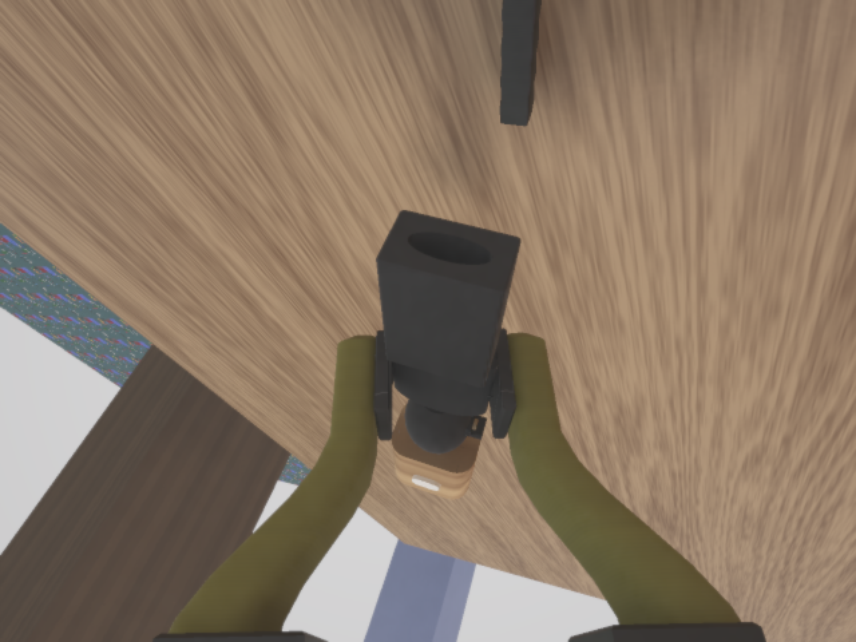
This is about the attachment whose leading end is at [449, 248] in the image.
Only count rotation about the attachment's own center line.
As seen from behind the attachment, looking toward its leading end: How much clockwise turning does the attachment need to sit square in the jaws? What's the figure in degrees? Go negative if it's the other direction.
20
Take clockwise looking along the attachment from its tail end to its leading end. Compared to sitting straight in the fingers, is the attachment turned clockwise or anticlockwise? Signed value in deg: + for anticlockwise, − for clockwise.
20
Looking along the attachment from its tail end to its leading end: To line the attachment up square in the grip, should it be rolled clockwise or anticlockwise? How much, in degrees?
clockwise, 20 degrees
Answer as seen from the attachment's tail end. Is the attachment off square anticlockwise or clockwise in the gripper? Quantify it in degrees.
anticlockwise, 20 degrees
